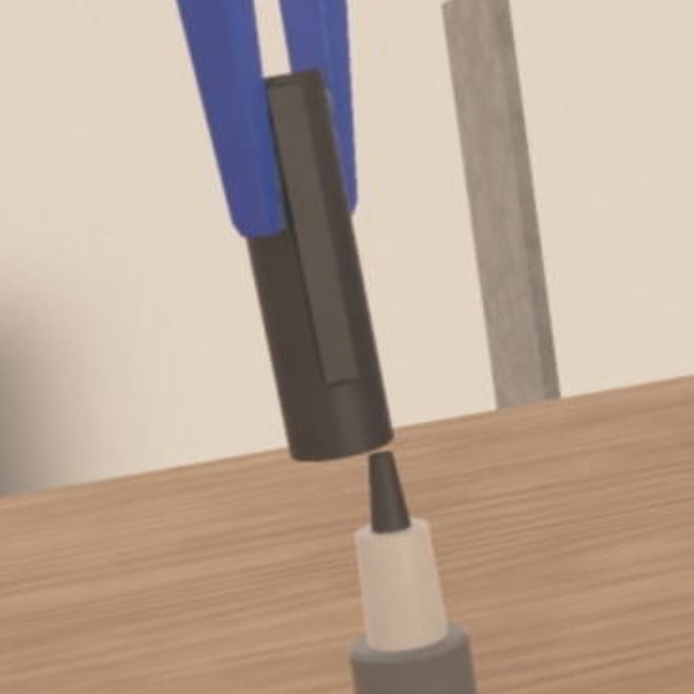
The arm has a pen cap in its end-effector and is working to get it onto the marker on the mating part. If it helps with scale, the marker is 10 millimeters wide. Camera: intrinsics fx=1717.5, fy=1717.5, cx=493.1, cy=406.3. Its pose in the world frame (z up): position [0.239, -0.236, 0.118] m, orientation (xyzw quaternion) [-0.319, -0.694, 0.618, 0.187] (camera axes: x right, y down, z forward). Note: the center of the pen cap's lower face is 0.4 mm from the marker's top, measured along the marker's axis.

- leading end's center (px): x=342, y=448
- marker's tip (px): x=380, y=453
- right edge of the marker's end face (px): x=392, y=452
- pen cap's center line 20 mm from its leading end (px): x=311, y=289
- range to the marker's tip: 20.8 cm
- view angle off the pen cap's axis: 79°
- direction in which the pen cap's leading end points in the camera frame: [0.18, 0.97, 0.18]
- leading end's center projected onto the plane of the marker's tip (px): x=343, y=452

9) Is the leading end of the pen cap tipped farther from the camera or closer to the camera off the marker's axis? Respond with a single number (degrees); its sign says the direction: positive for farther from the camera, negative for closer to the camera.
0

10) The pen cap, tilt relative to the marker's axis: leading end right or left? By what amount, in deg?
3° right

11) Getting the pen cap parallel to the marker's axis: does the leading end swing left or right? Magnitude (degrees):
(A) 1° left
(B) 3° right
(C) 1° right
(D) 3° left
D

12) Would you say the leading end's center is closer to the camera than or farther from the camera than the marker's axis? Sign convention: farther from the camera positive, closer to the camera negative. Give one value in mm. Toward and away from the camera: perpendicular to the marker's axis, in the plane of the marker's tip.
5.0

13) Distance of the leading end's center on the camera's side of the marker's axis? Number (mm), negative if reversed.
-5.0

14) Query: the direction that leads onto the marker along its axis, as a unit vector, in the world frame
[0.00, 0.00, -1.00]

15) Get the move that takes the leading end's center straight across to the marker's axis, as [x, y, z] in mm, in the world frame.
[-0.6, 6.6, 0.0]

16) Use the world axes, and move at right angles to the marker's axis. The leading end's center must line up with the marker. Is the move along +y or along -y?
+y

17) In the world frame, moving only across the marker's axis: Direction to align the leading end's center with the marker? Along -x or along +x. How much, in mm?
0.6 mm -x
